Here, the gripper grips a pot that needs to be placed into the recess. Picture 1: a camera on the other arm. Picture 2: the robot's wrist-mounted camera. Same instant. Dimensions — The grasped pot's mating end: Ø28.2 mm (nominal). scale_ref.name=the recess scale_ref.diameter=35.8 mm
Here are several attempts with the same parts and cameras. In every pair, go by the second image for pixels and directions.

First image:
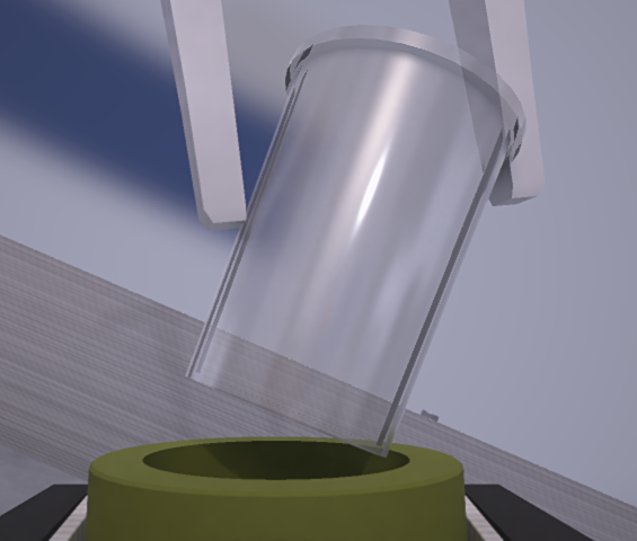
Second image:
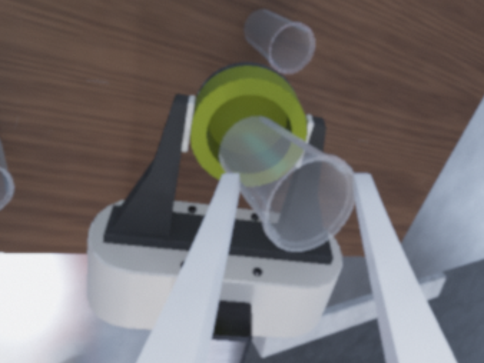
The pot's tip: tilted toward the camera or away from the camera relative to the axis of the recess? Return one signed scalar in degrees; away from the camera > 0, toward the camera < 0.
-4

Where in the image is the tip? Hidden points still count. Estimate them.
(251, 148)

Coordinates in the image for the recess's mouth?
(249, 135)

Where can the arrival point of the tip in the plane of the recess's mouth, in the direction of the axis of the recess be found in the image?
(250, 143)

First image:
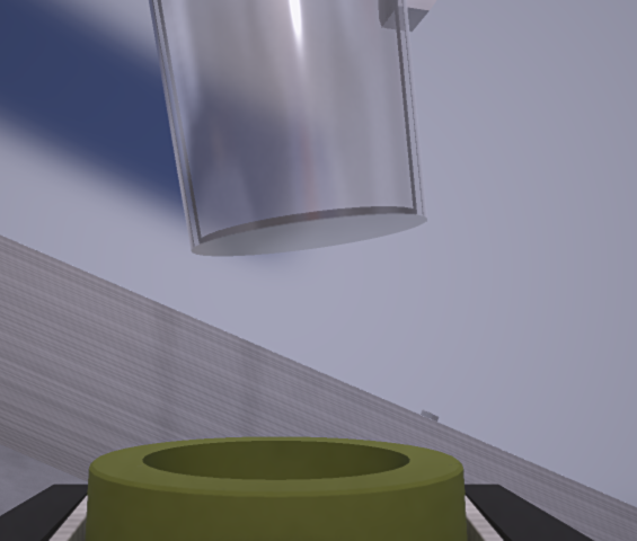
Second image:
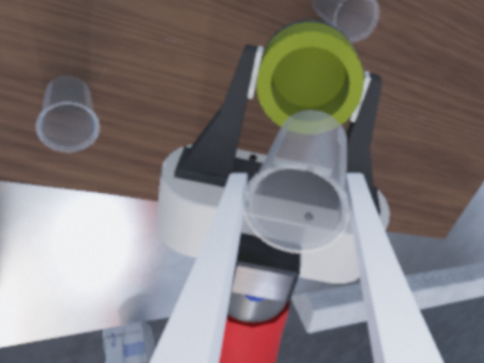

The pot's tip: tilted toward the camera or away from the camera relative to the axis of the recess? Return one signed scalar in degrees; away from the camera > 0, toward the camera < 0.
-3

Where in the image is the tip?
(312, 141)

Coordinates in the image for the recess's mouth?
(310, 85)

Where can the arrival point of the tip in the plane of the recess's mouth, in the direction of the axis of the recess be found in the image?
(310, 115)

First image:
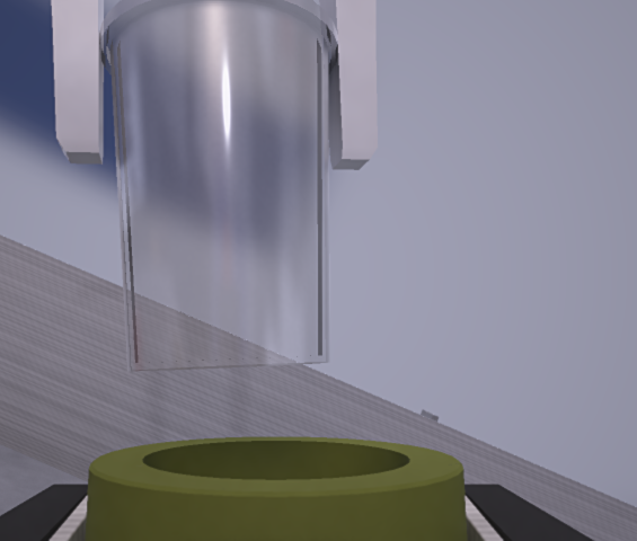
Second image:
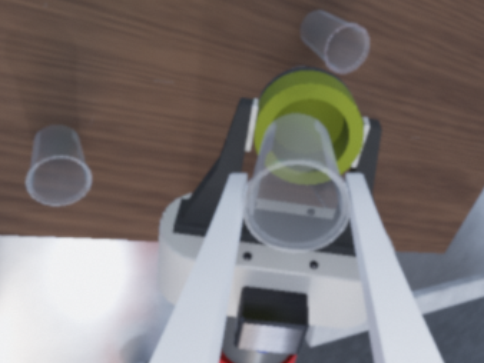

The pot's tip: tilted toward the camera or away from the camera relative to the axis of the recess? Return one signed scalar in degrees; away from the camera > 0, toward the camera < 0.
0

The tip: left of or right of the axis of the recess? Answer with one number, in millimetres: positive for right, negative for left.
-5.9

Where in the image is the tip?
(296, 144)

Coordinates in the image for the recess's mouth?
(309, 136)

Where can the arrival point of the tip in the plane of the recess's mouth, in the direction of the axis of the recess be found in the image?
(295, 133)
